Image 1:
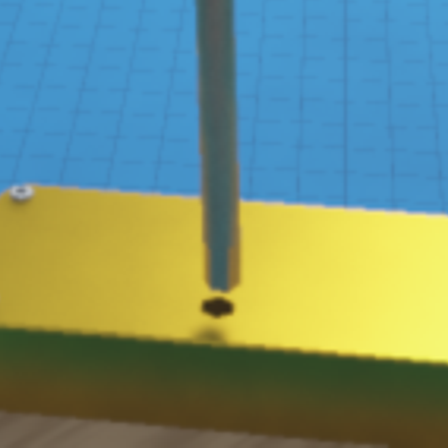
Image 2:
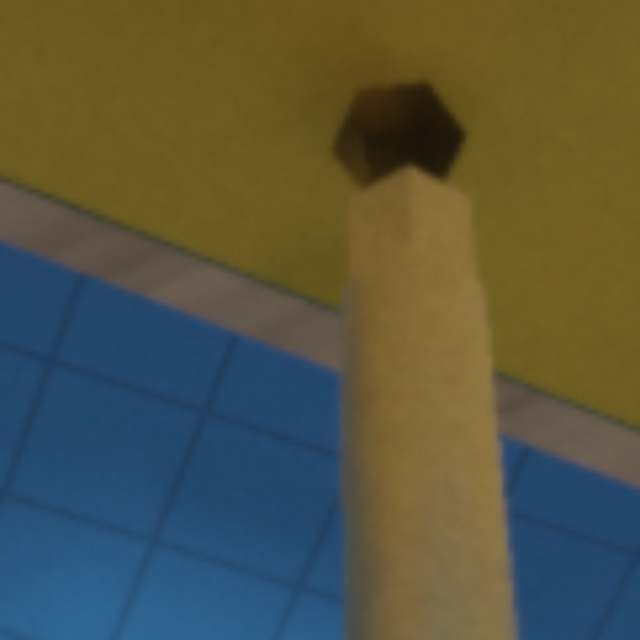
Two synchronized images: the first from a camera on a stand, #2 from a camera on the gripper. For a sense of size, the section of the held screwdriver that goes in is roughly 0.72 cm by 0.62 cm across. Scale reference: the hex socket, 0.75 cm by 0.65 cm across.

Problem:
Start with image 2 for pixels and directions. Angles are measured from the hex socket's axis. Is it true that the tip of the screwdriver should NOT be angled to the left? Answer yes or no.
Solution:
no
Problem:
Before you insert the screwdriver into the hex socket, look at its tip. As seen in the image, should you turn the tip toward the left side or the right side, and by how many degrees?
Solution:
The left side, 2 degrees
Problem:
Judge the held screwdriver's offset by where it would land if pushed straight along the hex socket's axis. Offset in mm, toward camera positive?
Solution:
-2 mm
